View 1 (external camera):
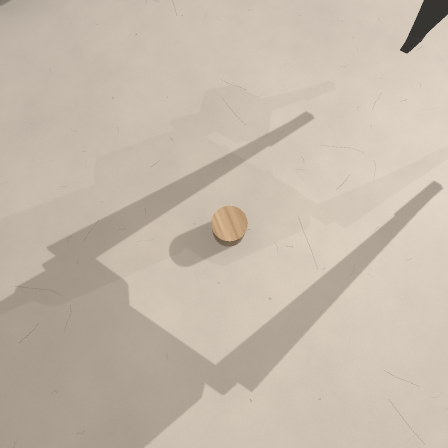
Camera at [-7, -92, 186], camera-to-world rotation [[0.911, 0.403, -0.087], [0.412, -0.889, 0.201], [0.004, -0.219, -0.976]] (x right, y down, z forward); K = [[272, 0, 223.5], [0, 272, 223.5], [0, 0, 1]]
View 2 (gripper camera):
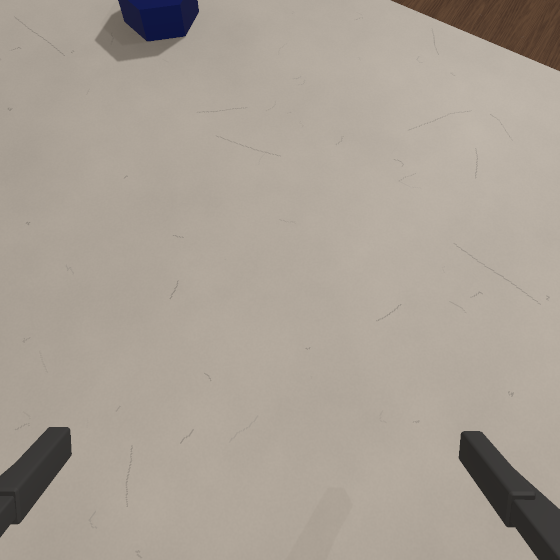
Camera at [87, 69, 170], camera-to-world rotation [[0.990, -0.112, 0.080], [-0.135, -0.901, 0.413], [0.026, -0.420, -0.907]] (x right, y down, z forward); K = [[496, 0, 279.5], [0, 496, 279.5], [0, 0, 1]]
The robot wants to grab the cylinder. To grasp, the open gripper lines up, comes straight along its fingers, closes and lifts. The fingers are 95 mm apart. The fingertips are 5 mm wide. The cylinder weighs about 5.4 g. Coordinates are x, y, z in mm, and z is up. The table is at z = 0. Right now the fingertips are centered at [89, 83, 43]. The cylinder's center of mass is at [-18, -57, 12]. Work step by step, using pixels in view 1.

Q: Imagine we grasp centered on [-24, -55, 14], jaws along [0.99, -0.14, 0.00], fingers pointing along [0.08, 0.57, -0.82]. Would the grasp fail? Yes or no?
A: Open fingertips: [161, 182] and [285, 259]
Their height above the table: 14 mm
Way in: clear.
The fingers overlap it by 14 mm from their tips.
Width at the pads: 21 mm
Once gripped, the pads press on it head-on.
Weight: about 5.4 g
Center of mass: [229, 227]
The pads can hold that.
Answer: No
